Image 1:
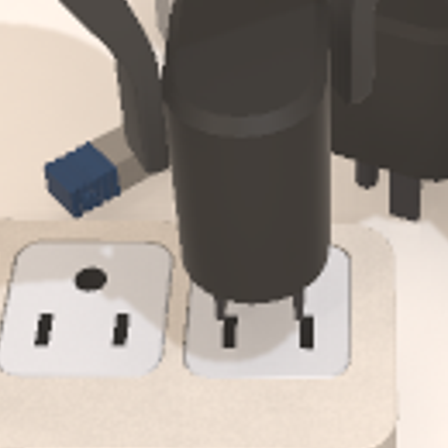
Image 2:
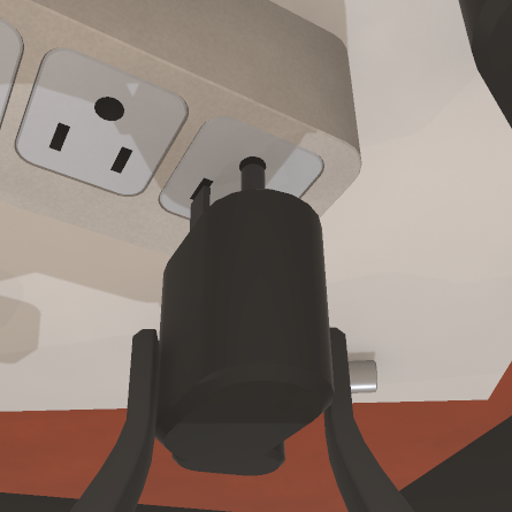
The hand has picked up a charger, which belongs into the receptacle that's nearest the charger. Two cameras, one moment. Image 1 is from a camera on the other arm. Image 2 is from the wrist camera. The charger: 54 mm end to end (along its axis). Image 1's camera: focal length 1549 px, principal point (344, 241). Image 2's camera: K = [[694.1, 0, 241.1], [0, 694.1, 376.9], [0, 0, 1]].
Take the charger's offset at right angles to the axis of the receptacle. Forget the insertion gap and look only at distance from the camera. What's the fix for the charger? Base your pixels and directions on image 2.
Move it away from the camera.
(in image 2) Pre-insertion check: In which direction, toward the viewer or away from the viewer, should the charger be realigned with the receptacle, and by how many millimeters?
Away from the viewer, 2.4 mm
